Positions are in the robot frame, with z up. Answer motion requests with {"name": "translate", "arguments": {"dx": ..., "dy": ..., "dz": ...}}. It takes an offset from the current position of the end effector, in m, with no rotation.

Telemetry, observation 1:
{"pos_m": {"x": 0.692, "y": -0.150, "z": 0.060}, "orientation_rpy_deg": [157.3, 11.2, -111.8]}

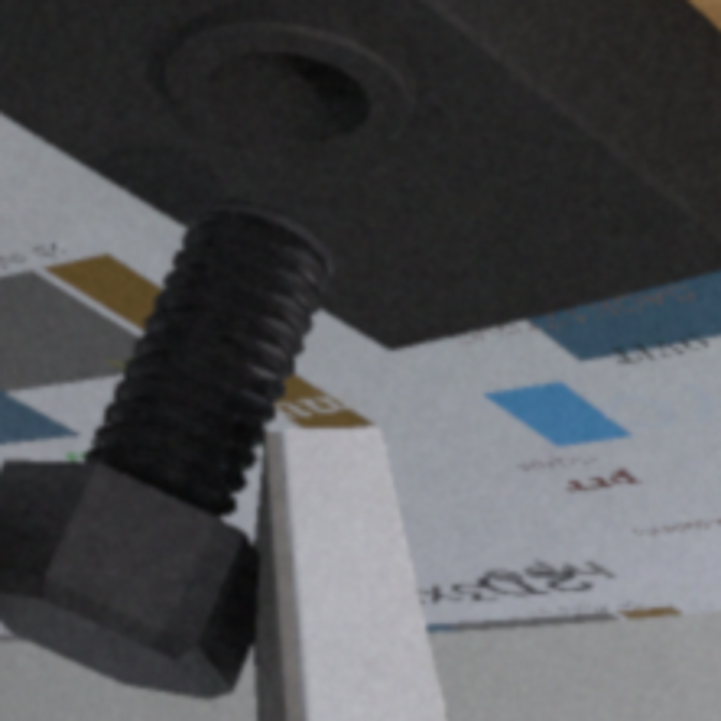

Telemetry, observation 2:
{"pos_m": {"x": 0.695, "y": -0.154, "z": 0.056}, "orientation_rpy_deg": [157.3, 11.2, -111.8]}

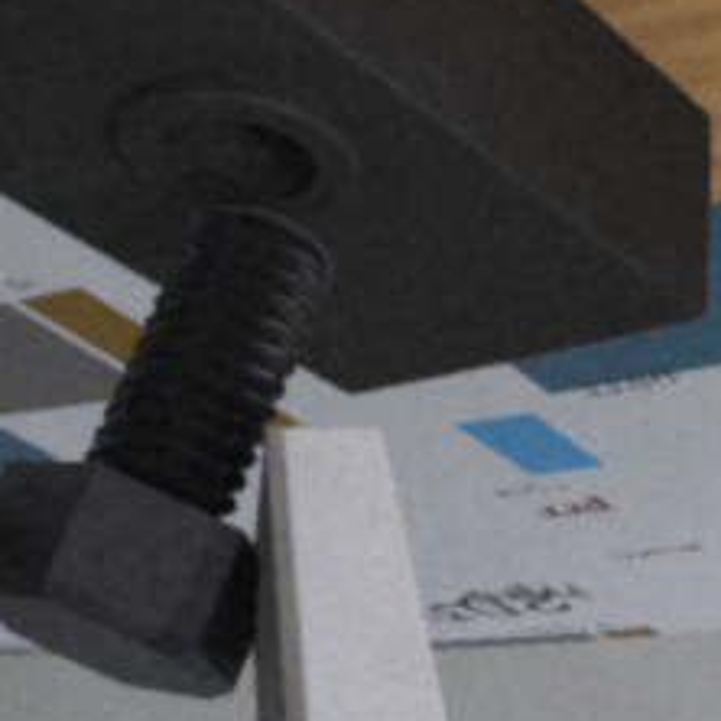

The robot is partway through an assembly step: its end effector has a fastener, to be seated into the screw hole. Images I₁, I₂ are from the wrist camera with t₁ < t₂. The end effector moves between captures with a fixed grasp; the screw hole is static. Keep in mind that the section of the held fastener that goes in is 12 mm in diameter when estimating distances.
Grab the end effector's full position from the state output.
{"x": 0.695, "y": -0.154, "z": 0.056}
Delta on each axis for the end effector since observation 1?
{"x": 0.003, "y": -0.004, "z": -0.004}
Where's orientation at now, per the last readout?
[157.3, 11.2, -111.8]
